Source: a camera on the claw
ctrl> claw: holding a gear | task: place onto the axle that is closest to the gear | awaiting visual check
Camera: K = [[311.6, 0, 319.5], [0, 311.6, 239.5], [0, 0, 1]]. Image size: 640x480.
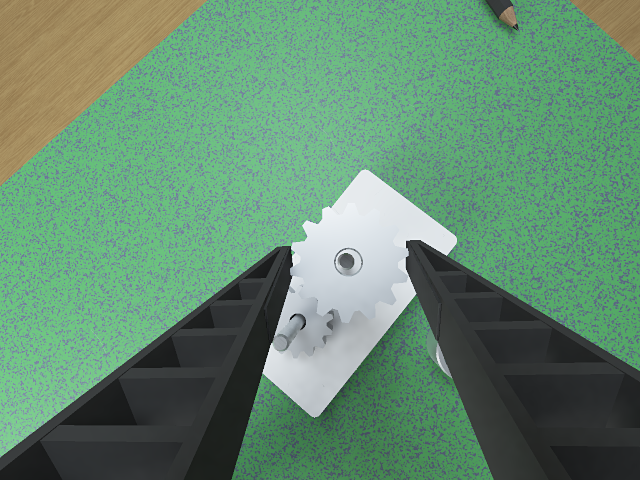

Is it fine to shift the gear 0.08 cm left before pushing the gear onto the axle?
Yes. It's already straight, so go ahead.
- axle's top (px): (345, 261)
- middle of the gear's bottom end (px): (348, 262)
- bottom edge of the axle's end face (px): (346, 268)
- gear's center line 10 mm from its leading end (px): (348, 262)
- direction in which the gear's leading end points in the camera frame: [0.09, 0.07, 0.99]
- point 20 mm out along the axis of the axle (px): (346, 261)
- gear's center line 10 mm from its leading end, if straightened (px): (348, 262)
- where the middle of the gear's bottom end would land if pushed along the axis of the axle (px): (348, 262)
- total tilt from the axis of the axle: 1°
